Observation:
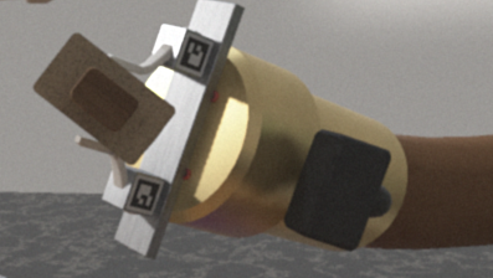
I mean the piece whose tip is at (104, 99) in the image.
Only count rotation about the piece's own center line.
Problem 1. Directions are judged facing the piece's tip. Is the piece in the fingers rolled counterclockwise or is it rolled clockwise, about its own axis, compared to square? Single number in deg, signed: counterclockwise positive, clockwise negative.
-19

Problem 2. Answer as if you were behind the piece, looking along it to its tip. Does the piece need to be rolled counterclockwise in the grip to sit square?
No
